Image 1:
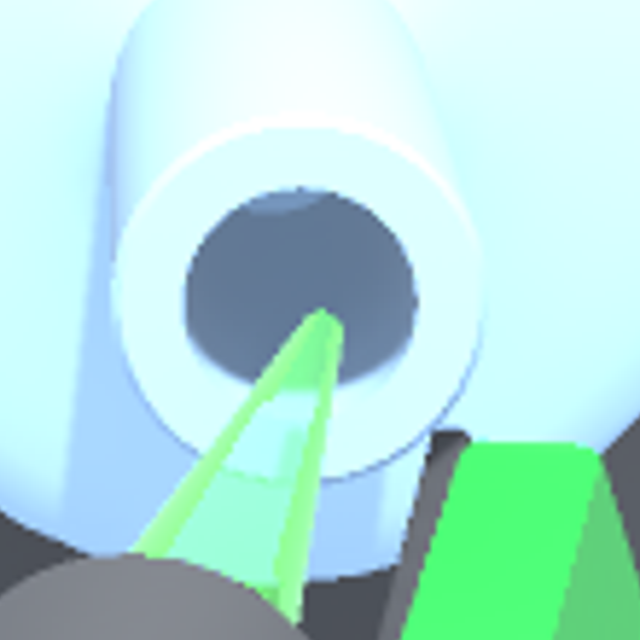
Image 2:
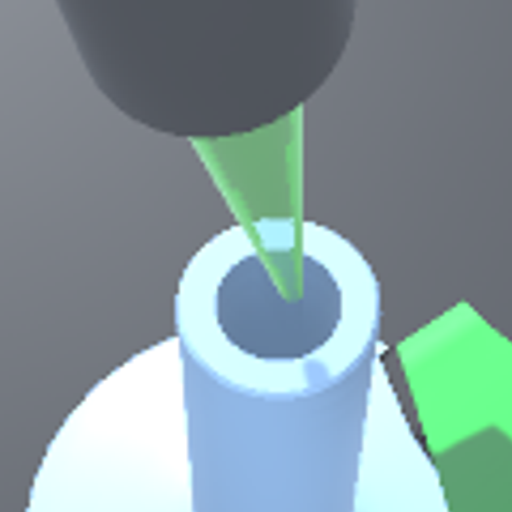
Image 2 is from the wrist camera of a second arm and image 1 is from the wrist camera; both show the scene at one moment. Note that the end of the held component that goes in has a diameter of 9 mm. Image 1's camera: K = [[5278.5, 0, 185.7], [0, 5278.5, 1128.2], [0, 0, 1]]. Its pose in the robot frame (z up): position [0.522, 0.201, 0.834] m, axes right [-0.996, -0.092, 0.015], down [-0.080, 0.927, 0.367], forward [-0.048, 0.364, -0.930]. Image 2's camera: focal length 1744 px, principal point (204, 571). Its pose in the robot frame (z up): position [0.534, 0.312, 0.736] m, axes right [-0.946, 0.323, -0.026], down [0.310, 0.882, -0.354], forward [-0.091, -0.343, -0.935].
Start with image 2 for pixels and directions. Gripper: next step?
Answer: Swing the held component's back end 6.3° right and 10.4° to the far side, pivoting on its tip. Move the held component 1.0 mm left. Then guide it straight in.
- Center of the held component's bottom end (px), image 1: (321, 333)
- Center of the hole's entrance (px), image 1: (300, 304)
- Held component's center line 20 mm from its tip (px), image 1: (247, 506)
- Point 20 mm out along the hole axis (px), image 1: (318, 420)
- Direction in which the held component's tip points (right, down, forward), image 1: [0.16, -0.46, 0.87]
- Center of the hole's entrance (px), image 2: (278, 304)
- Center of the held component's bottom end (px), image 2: (292, 289)
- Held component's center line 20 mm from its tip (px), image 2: (263, 185)
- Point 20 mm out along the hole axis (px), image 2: (282, 155)
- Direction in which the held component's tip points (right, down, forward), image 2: [0.14, 0.18, 0.97]
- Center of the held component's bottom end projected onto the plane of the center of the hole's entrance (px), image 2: (291, 306)
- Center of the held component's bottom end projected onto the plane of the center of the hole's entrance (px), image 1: (319, 319)
